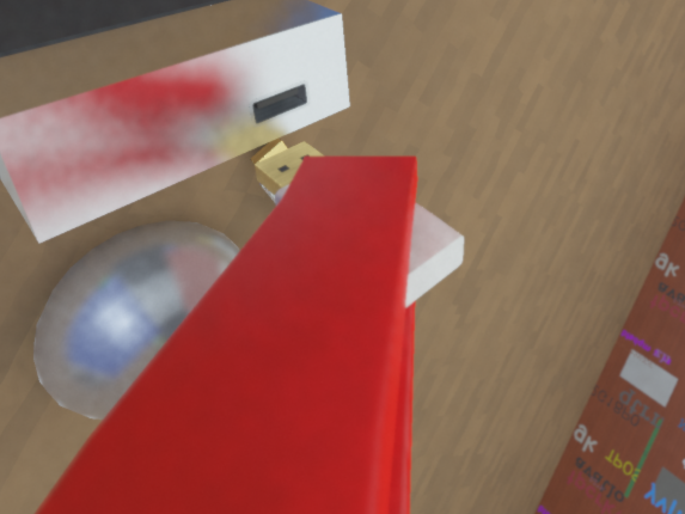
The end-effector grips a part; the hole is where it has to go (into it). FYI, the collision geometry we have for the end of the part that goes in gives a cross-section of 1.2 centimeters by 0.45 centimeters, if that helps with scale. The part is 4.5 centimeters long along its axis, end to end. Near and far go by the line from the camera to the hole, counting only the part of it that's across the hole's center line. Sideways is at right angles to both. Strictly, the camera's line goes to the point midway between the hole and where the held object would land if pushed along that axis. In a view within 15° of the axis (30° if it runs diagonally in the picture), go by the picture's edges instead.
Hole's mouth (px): [281, 103]
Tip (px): [281, 160]
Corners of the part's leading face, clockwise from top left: [253, 163], [304, 140], [306, 157], [256, 181]
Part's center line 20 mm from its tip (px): [338, 204]
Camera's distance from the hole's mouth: 12.6 cm
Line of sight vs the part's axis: 43°
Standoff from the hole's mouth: 2.3 mm
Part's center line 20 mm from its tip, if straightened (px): [338, 202]
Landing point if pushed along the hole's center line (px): [275, 156]
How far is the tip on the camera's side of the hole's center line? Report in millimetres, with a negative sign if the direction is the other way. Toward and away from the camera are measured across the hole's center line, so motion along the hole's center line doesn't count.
-7.4
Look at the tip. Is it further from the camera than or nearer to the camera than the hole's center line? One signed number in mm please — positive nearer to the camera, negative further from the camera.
-7.4
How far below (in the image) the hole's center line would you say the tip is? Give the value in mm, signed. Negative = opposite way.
9.7
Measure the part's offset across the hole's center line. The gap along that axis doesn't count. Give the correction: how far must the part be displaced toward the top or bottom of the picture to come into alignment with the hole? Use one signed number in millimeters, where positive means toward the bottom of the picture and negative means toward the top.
-9.7 mm
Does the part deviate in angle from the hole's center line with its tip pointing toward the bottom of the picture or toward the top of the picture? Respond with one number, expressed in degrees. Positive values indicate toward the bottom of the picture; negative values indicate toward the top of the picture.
-1
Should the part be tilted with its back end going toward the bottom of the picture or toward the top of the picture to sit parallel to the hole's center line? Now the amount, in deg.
1° up
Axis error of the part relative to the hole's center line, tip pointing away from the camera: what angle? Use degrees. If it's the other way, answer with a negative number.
-1
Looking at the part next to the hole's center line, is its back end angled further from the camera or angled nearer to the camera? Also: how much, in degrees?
1° further
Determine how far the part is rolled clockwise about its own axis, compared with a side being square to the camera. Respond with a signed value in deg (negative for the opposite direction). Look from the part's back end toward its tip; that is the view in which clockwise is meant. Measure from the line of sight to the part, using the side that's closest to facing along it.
33
